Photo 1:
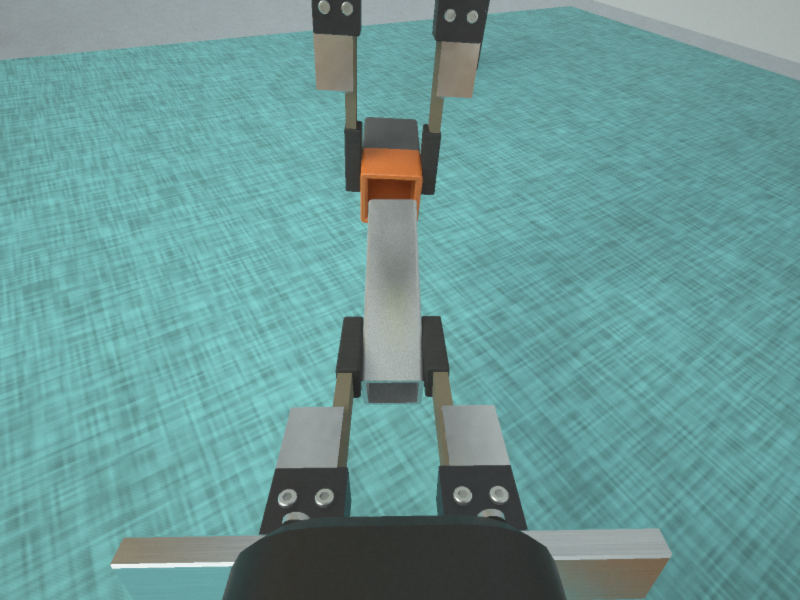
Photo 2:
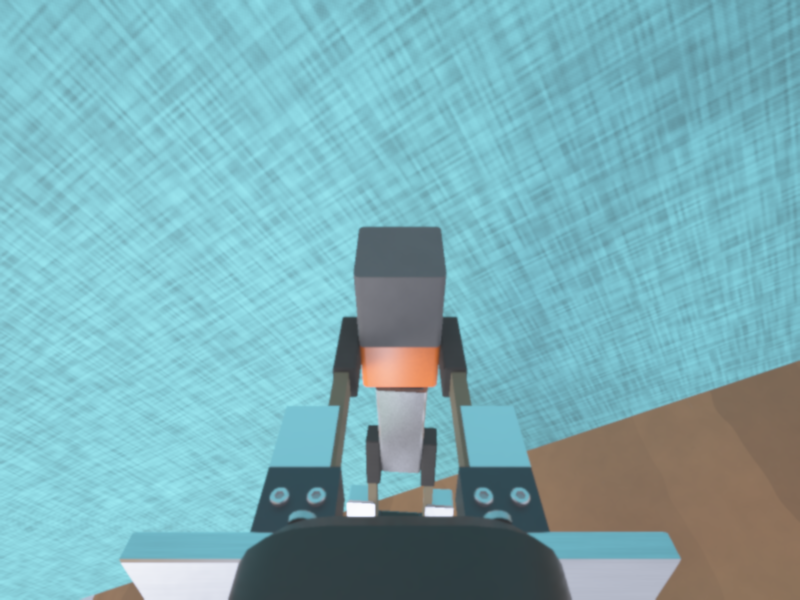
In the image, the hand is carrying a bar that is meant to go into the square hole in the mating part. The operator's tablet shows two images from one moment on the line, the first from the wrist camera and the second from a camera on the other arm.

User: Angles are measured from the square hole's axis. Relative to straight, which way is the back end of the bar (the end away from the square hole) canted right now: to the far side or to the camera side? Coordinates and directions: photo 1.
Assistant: Far side
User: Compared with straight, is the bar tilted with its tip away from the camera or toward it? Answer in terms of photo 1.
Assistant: It's tilted with its tip toward the camera.
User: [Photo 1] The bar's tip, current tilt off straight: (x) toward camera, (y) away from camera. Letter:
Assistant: x
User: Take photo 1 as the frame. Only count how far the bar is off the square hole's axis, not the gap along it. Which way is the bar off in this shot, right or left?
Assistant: It's off to the right.
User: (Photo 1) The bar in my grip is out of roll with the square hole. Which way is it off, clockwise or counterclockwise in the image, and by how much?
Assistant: Counterclockwise, by 3°.
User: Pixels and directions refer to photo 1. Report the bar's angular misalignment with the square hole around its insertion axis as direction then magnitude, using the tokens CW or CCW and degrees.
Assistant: CCW 3
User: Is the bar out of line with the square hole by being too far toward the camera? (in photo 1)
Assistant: No
